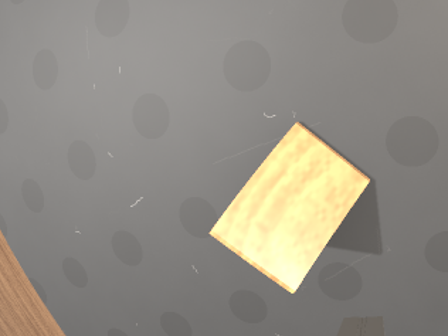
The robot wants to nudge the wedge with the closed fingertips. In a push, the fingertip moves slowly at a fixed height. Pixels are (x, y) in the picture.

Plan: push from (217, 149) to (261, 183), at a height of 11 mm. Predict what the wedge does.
It slides along with almost no turn.
